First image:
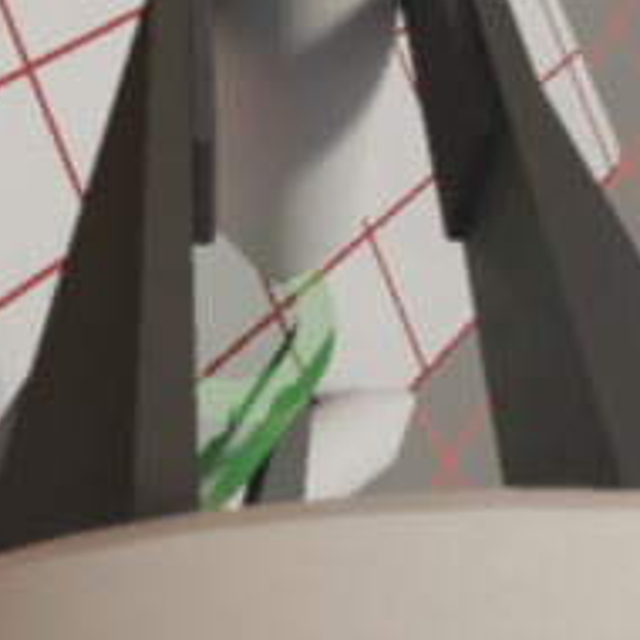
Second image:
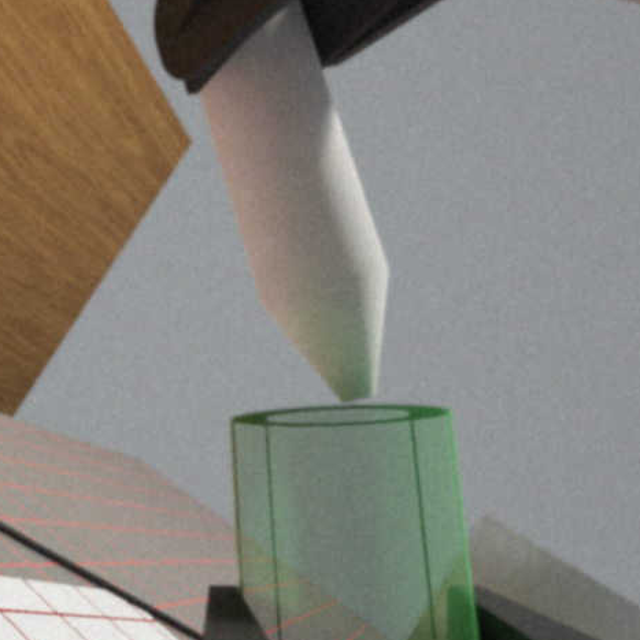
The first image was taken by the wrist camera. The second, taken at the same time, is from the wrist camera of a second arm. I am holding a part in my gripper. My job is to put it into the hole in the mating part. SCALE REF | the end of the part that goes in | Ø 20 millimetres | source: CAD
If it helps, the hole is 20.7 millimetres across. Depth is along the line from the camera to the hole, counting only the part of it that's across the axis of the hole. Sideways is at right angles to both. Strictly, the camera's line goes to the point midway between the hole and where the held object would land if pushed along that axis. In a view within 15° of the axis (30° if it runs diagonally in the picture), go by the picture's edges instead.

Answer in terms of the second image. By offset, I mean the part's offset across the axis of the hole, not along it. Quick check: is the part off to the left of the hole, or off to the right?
It's off to the right.
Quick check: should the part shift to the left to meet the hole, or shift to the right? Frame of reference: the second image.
It should shift to the left.
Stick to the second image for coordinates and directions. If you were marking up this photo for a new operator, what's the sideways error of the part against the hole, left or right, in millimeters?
Right, 3.4 mm
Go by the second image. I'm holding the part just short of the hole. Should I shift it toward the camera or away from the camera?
I should shift it toward the camera.
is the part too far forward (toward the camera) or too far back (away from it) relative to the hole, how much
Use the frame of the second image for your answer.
too far back, 7.4 mm
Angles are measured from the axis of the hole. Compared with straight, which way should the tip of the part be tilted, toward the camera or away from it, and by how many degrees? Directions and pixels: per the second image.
Toward the camera, 6.7°
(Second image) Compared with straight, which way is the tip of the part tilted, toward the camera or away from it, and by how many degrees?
Away from the camera, 6.7°
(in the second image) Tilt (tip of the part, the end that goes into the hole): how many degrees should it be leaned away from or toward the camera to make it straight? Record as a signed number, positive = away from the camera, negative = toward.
-6.7°
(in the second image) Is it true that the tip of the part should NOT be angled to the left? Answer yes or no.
no
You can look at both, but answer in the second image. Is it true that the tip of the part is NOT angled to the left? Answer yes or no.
yes
